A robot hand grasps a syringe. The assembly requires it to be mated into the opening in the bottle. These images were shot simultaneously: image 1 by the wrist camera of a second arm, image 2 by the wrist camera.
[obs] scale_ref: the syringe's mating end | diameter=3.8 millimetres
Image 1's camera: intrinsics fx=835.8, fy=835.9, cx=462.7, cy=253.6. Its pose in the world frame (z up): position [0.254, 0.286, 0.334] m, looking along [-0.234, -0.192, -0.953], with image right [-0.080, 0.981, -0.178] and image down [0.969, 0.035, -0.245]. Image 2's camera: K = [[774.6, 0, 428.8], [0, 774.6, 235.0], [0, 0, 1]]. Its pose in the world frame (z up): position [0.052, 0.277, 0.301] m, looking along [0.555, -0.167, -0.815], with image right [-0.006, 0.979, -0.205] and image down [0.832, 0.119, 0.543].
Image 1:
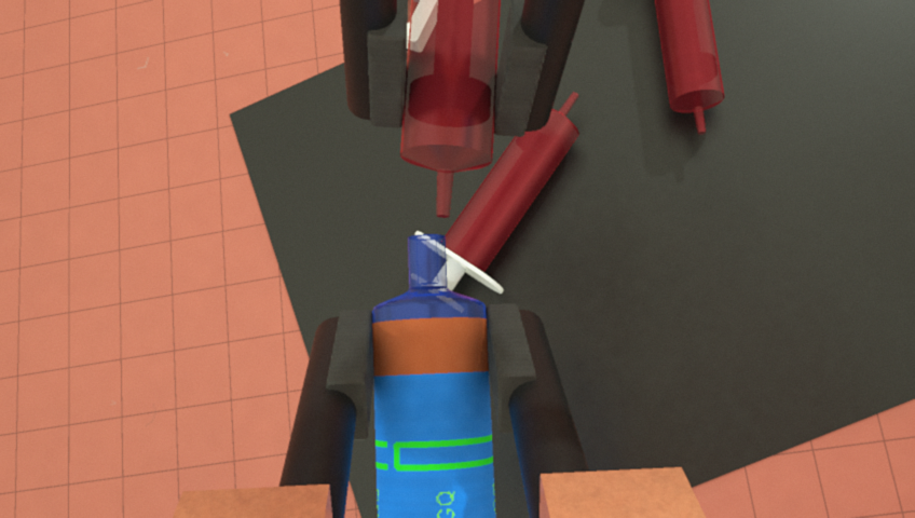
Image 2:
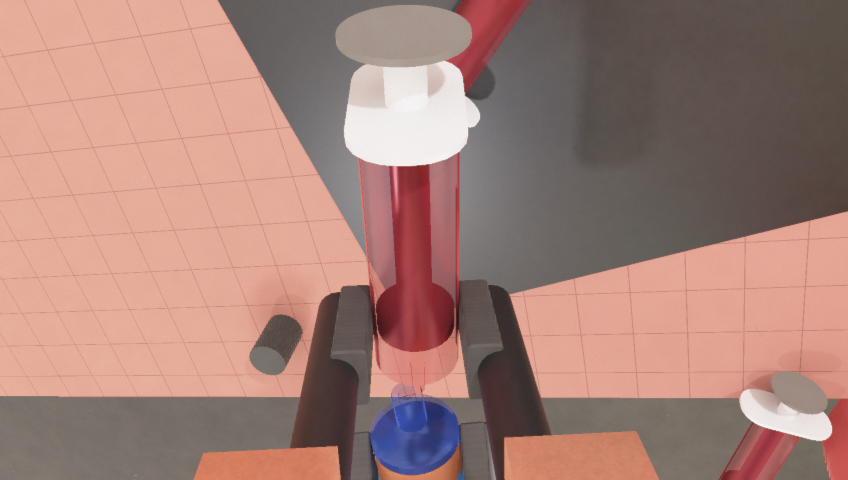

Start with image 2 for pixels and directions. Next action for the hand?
Tilt the syringe's rear end 6 degrees left, pivoting on its tip. Move the syringe 3 mm left and 3 mm to the far side. Then guide it straight in.
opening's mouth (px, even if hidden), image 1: (426, 237)
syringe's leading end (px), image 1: (442, 216)
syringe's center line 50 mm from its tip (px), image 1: (455, 10)
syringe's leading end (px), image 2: (418, 389)
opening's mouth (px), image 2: (406, 393)
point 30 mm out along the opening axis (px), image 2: (390, 315)
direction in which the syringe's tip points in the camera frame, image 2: [0.02, 0.79, 0.61]
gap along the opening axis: 4 mm
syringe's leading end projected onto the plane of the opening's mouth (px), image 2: (420, 399)
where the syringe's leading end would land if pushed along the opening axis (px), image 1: (443, 234)
